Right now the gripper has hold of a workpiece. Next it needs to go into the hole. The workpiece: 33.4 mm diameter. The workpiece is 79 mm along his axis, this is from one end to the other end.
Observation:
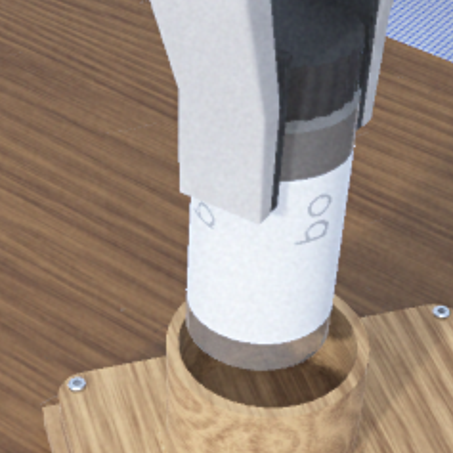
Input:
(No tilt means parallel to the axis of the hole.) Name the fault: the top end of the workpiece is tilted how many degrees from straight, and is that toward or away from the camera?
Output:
2.3 degrees away from the camera
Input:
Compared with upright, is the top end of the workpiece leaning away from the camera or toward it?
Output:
away
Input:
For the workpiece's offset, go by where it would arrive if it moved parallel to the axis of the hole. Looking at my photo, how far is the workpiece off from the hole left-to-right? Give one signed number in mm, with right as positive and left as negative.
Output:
-3 mm
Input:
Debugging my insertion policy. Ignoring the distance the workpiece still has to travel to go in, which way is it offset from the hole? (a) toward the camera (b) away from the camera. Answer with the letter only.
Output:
a
